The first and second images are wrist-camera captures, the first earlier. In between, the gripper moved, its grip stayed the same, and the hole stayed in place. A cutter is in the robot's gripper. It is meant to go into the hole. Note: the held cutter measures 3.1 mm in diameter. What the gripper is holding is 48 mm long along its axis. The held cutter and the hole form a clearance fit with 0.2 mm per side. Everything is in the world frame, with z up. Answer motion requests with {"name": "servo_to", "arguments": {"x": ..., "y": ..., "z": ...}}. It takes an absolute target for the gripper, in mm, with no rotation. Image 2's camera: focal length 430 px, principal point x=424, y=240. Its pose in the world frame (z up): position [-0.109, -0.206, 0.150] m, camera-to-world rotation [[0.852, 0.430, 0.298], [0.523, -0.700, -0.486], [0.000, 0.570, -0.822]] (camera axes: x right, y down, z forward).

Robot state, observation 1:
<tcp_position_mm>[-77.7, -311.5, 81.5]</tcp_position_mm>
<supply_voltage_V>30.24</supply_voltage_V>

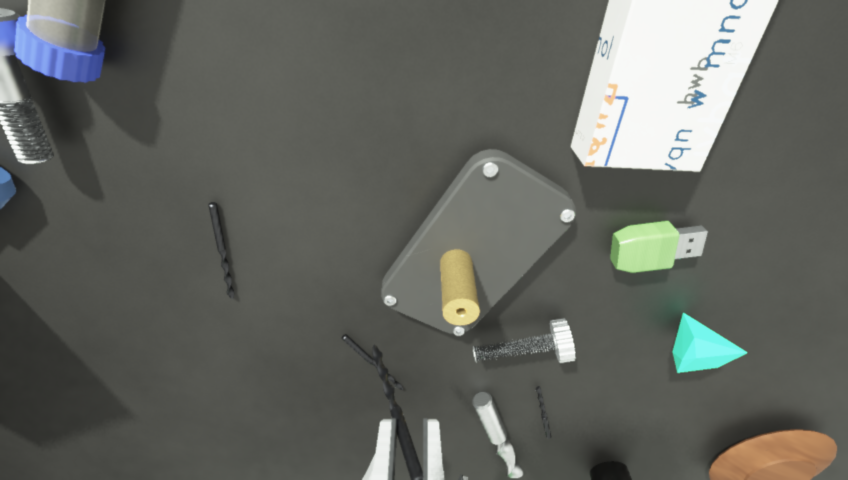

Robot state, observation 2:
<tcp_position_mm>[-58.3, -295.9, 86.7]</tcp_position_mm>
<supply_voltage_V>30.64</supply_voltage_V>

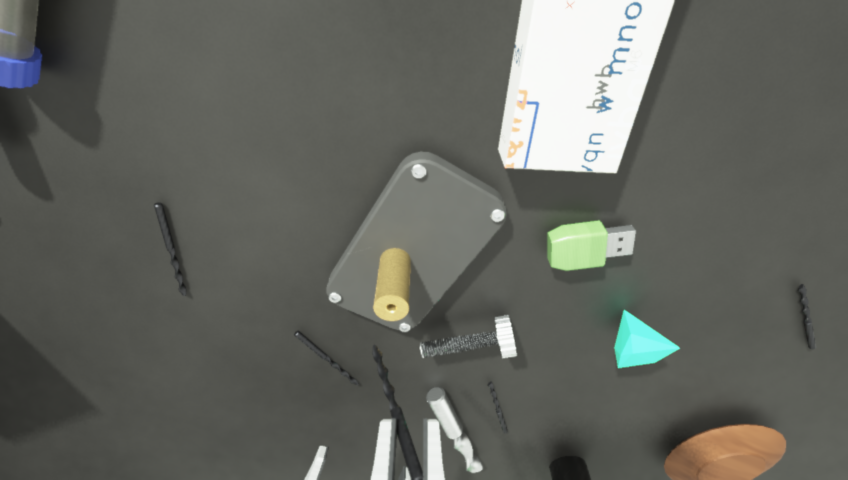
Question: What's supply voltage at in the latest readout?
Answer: 30.64 V

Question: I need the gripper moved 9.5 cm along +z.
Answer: {"name": "servo_to", "arguments": {"x": -58.3, "y": -295.9, "z": 181.7}}

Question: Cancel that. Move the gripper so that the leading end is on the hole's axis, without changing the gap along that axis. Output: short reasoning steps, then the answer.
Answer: Now at [-58.3, -295.9, 86.7]
Move by [3.8, 0.9, 0.0]
x: -58.3 + 3.8 = -54.5
y: -295.9 + 0.9 = -295.0
z: 86.7 + 0.0 = 86.7
=> {"name": "servo_to", "arguments": {"x": -54.5, "y": -295.0, "z": 86.7}}
